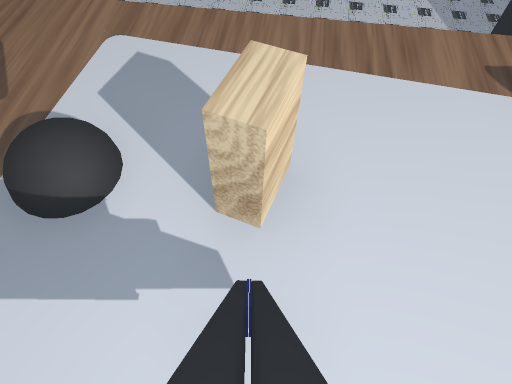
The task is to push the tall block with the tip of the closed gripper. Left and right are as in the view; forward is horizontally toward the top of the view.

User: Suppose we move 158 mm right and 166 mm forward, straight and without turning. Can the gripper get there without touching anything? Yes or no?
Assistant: Yes

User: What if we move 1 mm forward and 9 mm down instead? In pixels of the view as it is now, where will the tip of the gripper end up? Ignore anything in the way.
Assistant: (248, 297)

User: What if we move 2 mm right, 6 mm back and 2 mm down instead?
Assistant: (252, 308)

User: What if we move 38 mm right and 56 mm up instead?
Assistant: (389, 227)

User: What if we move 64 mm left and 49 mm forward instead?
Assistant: (113, 190)
